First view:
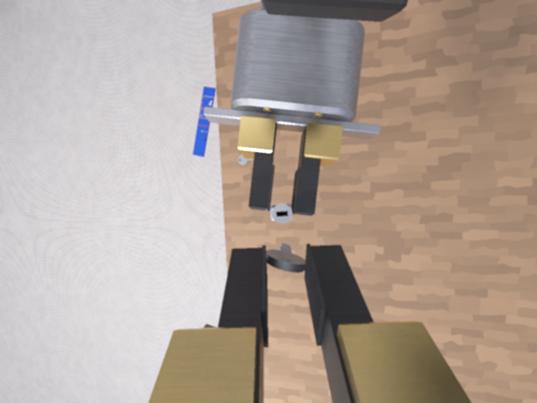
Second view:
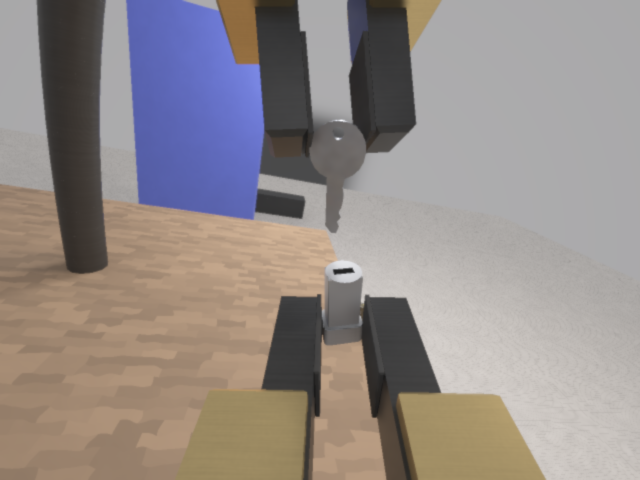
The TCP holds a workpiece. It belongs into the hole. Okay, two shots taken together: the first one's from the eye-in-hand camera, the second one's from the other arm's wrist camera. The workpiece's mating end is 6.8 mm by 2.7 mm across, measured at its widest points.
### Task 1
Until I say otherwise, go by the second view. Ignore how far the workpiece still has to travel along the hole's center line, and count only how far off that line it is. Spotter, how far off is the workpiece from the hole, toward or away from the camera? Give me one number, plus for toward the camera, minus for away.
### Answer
-18.6 mm
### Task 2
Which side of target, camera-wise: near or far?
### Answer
Far.
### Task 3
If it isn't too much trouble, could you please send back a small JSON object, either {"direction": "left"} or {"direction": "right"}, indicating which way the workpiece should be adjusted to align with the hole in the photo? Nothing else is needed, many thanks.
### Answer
{"direction": "right"}
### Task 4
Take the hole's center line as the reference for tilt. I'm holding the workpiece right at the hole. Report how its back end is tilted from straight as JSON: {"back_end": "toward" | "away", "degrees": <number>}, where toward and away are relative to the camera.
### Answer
{"back_end": "away", "degrees": 2.7}
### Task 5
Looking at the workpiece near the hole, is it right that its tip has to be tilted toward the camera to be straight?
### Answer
No
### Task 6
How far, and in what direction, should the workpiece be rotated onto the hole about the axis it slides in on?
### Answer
17.0 degrees counterclockwise
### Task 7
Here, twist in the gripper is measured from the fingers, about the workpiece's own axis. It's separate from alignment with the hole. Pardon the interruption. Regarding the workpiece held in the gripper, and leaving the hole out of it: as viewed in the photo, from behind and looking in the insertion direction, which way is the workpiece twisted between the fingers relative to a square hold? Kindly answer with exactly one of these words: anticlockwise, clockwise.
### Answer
clockwise
